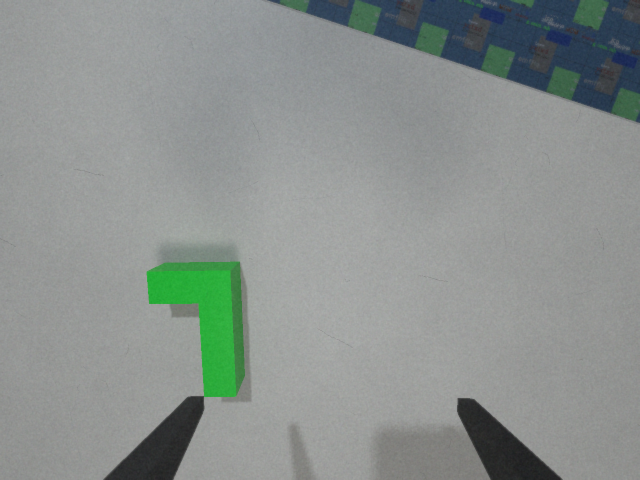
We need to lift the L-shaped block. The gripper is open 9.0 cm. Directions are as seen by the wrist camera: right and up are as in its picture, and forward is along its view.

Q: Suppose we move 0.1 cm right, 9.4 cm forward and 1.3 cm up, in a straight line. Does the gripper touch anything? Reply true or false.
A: false

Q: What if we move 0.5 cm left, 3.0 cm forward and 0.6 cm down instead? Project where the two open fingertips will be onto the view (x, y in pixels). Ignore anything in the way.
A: (213, 386) and (420, 388)

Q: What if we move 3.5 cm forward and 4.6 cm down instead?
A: (227, 472) and (429, 474)
